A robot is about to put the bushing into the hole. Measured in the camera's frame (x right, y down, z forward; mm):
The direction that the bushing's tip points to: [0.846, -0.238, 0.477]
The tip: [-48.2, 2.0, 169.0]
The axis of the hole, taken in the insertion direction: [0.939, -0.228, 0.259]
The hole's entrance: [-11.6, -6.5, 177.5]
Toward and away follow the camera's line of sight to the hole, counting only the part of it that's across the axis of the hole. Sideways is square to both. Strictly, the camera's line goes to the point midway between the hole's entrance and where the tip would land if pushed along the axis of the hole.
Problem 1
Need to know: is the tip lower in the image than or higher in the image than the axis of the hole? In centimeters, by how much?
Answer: 0.03 cm higher
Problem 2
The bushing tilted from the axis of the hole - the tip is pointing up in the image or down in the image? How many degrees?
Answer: 1 degree up
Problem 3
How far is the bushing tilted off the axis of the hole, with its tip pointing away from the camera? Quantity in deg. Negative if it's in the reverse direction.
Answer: 14
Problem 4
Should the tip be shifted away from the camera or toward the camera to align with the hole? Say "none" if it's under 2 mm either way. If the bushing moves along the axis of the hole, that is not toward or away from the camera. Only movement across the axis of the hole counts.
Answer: none
